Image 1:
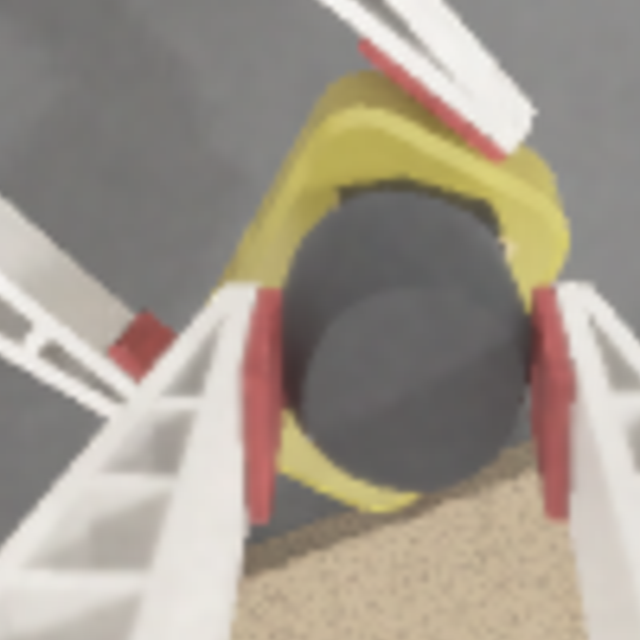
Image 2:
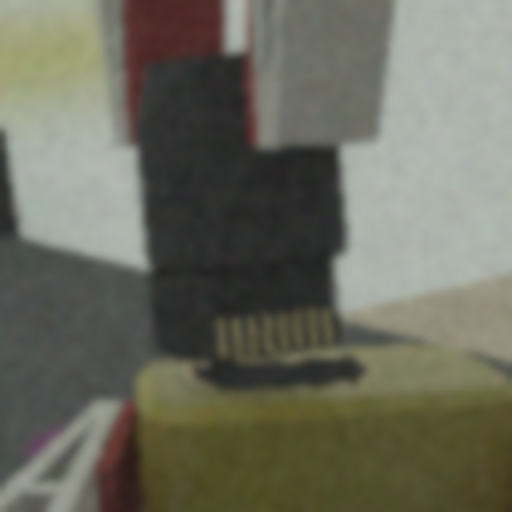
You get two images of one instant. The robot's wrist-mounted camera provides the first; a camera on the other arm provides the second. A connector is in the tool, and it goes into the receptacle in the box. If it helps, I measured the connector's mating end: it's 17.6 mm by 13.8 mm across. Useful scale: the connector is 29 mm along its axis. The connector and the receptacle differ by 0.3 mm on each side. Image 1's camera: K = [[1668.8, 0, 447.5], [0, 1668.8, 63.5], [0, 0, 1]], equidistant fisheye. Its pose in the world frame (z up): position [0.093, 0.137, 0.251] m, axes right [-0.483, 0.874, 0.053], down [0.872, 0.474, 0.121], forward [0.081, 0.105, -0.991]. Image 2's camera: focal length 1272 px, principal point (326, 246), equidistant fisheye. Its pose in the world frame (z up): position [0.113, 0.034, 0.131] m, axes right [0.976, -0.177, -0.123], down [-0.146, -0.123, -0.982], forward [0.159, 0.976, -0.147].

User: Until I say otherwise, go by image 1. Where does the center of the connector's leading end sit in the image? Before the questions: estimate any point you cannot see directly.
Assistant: (389, 268)

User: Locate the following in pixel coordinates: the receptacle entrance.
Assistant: (395, 292)

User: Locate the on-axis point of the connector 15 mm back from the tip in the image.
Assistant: (400, 327)

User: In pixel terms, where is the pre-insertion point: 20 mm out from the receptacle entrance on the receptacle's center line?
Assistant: (393, 378)

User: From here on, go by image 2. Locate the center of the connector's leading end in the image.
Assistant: (255, 348)

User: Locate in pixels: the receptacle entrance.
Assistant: (281, 373)

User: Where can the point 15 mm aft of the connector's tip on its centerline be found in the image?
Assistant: (242, 200)

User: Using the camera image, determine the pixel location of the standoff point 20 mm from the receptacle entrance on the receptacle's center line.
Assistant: (276, 179)

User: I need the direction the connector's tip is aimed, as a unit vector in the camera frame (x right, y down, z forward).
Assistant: [0.09, 0.99, 0.06]

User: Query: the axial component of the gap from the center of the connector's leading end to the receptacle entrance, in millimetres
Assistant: 3

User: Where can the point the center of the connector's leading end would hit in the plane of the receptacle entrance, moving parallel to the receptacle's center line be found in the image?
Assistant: (256, 379)

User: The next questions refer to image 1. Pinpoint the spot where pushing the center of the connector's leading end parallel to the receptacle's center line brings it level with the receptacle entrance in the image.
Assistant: (389, 256)

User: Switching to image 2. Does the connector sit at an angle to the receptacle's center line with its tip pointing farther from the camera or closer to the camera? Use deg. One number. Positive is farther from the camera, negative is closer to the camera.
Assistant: -3

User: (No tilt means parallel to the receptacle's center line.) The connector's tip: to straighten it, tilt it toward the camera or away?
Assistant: Away, by 3°.

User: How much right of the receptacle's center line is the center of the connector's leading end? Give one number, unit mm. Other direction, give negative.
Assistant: -3

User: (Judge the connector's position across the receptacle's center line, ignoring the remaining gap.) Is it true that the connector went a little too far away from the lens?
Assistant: No

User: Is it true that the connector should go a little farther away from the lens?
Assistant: Yes

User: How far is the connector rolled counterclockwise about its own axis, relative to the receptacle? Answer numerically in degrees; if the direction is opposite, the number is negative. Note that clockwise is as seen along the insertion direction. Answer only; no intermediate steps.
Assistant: 11

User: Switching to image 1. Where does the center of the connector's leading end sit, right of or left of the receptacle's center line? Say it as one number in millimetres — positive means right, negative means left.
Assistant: -1

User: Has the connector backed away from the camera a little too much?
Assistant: No
